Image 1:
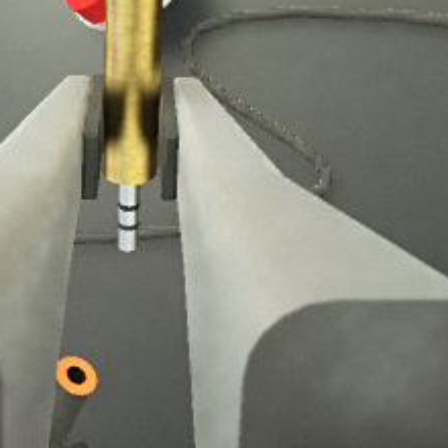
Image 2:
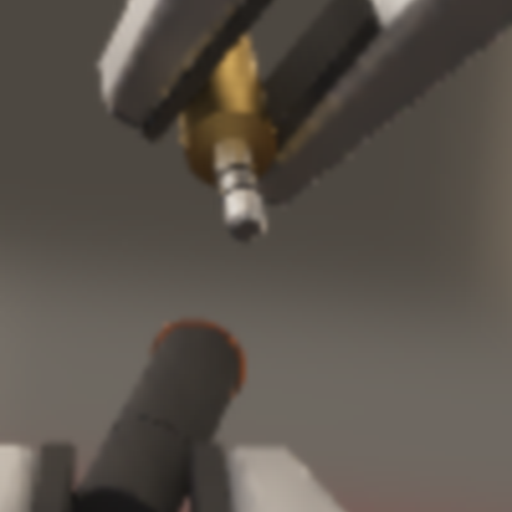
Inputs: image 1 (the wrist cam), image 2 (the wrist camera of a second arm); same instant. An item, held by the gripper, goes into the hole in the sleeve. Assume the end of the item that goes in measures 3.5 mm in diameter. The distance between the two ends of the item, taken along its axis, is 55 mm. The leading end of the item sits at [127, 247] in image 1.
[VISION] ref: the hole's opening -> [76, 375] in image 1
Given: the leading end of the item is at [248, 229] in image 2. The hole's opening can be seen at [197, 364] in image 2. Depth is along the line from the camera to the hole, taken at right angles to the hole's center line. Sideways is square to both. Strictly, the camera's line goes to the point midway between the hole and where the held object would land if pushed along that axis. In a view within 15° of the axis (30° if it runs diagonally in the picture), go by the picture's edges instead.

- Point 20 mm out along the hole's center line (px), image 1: [120, 282]
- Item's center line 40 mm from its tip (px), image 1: [134, 19]
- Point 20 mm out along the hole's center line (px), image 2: [249, 262]
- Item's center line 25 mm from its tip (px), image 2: [219, 95]
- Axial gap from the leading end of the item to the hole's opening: 26.3 mm
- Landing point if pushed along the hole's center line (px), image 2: [180, 357]
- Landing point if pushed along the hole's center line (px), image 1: [69, 371]

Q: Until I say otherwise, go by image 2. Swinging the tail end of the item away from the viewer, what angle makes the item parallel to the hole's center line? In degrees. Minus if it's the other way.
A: 3.2

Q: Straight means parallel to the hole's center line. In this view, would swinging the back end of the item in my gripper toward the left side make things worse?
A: Yes

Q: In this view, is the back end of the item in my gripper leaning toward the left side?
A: Yes
